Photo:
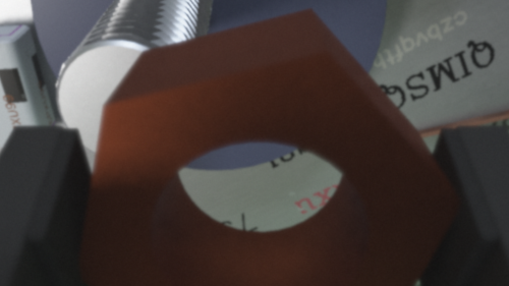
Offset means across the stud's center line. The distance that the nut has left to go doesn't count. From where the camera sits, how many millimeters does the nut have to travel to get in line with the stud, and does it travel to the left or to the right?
22.7 mm, to the left
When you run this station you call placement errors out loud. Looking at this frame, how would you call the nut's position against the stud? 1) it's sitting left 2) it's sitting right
2
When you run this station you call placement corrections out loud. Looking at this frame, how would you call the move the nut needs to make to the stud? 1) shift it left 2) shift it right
1
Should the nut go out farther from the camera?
Yes
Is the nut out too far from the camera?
No
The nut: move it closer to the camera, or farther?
Farther
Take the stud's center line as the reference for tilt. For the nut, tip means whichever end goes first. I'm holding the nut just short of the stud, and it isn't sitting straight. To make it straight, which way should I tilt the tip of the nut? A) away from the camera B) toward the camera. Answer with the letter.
B
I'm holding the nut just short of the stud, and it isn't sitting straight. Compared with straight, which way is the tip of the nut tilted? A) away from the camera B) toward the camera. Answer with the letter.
A
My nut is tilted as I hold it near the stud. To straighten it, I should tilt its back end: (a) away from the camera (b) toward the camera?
a
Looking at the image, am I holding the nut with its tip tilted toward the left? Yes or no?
No
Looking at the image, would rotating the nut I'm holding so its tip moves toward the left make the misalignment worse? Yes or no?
No
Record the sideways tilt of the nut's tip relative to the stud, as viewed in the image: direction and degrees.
Right, 3°
